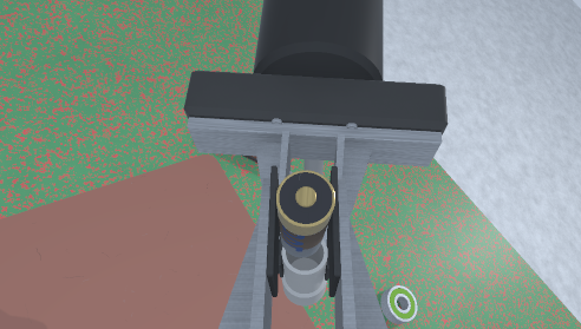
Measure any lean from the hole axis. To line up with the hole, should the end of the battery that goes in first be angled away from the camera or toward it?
toward
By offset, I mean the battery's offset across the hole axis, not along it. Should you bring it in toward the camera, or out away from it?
Out away from it
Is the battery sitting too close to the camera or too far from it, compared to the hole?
Too close
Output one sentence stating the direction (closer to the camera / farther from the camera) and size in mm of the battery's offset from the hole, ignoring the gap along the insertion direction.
The battery is 2 mm closer to the camera.
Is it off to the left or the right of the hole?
left
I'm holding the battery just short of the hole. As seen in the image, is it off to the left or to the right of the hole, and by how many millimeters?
To the left, 1 mm
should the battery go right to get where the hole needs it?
yes
